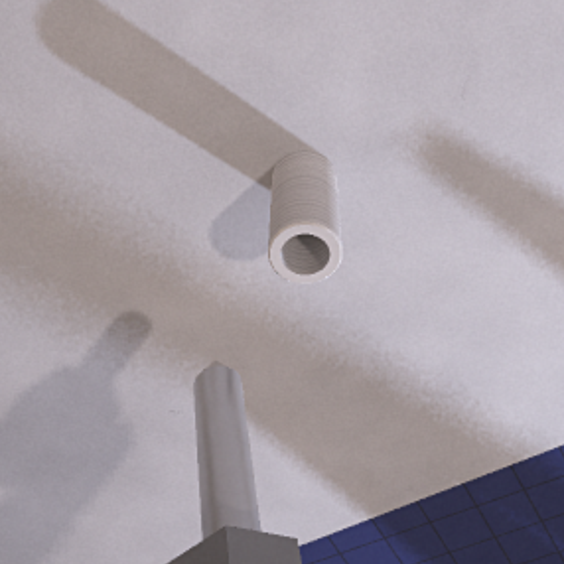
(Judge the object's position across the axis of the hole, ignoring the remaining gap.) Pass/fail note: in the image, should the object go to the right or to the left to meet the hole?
To the right
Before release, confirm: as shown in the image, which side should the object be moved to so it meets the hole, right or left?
Right
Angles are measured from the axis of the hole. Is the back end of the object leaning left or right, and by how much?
Right, 9°
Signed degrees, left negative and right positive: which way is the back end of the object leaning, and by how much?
+9°
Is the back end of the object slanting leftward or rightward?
It slants rightward.
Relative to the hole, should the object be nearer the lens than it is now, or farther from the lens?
Nearer
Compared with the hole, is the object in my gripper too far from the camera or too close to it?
It's too far from the camera.
